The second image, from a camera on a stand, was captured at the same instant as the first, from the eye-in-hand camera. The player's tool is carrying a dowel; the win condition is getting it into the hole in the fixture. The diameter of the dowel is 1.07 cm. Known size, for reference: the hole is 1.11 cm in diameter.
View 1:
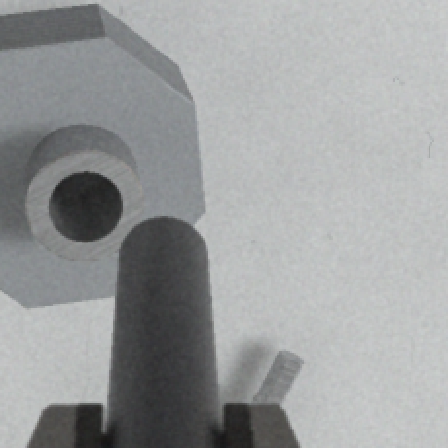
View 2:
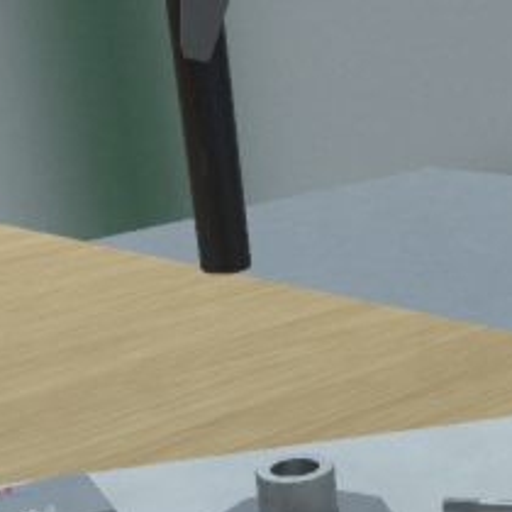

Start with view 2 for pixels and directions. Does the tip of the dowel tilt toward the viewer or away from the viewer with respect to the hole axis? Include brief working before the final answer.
If it were straight, the dowel would be seen about 78° from end-on
It's seen about 72° from end-on
Its tail end leans 78 - 72 = 6° toward the viewer, so its tip points away from the viewer
So: away

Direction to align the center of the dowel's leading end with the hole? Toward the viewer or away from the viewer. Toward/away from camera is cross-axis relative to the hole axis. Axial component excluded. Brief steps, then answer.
View 2: tip at (226, 266), hole at (294, 467)
View 1: tip at (163, 258), hole at (85, 207)
Let g be the gap along the axis, d the offset away from view 2's camera, and s the offset to the right in view 2
s ≈ -9.7 mm
In view 2 it looks 43.5 mm out along the axis: 0.93 g + 0.36 d + 0.01 s = 43.5
In view 1 it looks 8.3 mm across the axis (right is positive): 0.98 d - 0.17 s = 8.3
Solving: g = 44.3 mm, d = 6.8 mm
So: toward
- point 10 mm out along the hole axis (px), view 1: (89, 231)
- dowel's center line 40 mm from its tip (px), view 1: (163, 421)
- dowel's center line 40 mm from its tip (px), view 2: (201, 64)
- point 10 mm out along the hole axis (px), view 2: (290, 425)
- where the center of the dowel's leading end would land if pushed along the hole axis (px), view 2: (250, 461)
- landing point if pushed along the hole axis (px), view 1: (133, 145)

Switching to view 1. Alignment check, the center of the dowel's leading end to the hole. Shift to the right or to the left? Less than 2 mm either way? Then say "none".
left

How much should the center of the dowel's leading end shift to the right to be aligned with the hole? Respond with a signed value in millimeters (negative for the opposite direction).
-8.7
